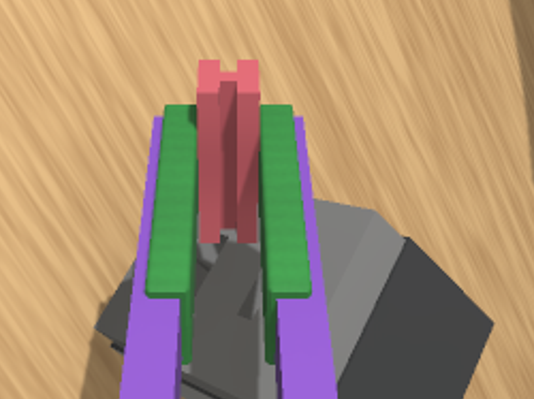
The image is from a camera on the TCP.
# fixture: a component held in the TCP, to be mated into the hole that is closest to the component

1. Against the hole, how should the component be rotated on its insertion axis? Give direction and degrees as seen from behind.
Clockwise 41°
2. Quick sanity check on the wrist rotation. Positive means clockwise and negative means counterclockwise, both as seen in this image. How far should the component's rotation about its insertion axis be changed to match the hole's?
41°
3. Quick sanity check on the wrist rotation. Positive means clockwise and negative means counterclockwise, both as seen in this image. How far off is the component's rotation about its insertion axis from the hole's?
-41°
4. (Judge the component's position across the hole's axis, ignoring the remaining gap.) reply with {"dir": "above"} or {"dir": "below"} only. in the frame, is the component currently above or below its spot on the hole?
{"dir": "above"}
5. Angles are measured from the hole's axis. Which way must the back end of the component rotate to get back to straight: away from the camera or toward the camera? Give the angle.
Away from the camera, 17°
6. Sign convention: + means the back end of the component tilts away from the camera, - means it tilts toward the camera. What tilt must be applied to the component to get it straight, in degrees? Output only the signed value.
+17
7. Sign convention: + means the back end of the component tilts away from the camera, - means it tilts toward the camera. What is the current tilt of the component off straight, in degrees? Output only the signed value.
-17
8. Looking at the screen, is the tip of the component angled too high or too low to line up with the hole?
Too low
